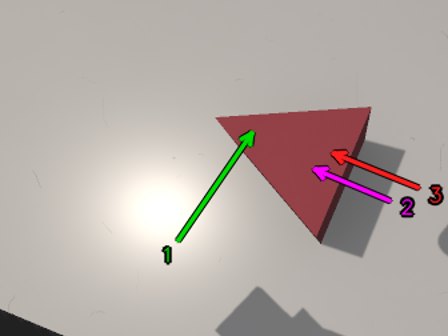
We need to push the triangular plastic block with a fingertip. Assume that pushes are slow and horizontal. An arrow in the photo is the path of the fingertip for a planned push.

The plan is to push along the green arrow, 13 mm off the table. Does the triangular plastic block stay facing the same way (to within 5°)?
No.
